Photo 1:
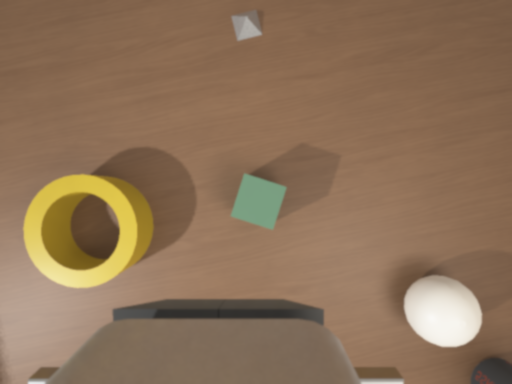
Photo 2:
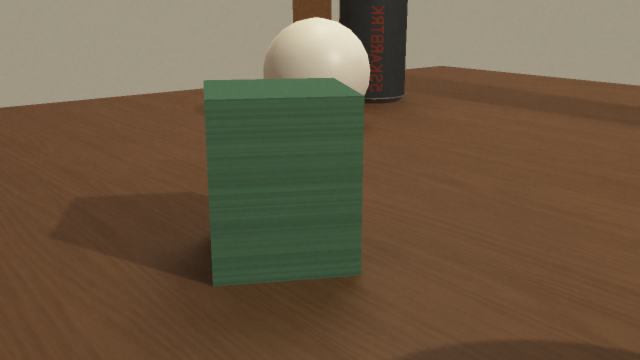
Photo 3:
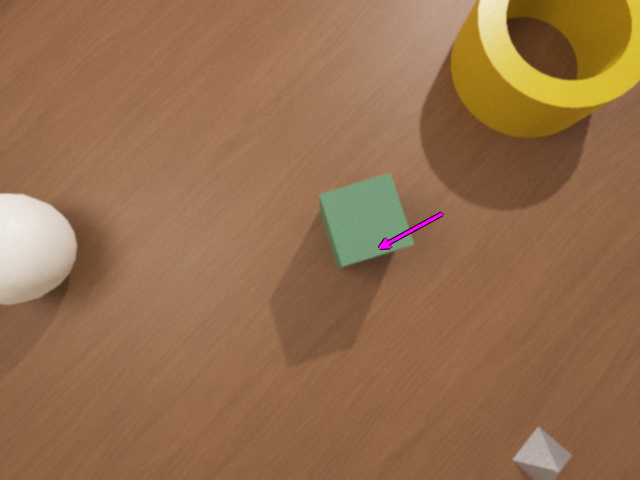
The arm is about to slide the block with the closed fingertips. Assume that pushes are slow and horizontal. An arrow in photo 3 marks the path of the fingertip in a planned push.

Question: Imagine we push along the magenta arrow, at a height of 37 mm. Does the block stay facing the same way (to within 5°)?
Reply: No.
